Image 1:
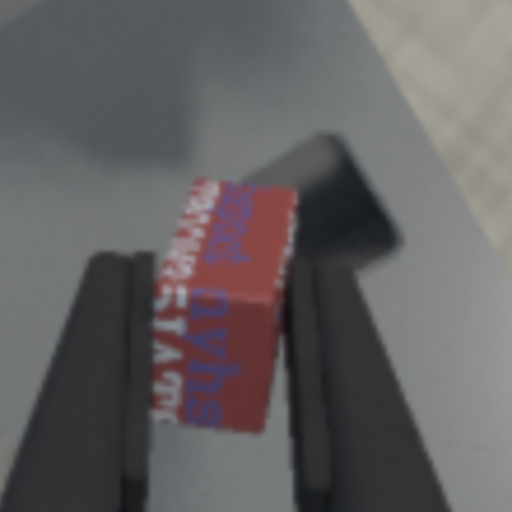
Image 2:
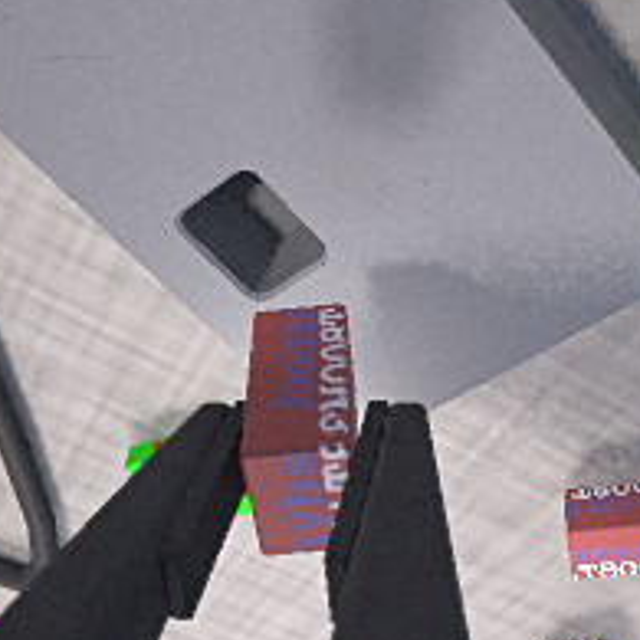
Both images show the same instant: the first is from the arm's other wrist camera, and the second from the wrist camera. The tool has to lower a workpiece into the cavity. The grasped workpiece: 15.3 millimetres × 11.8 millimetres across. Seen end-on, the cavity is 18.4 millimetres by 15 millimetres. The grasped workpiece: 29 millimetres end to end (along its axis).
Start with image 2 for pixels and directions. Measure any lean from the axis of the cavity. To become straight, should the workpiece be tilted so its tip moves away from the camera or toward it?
It should be tilted so its tip moves toward the camera.
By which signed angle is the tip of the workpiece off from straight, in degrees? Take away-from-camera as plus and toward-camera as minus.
+8.5°
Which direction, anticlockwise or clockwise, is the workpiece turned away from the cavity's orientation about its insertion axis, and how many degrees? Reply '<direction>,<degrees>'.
clockwise,34.7
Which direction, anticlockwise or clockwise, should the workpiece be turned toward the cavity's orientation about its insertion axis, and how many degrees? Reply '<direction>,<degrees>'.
anticlockwise,34.7
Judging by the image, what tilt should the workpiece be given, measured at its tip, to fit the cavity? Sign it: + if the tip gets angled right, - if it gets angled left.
5.5°
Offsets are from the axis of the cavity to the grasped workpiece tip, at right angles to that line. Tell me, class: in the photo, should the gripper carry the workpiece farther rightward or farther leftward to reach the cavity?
It should carry it farther leftward.
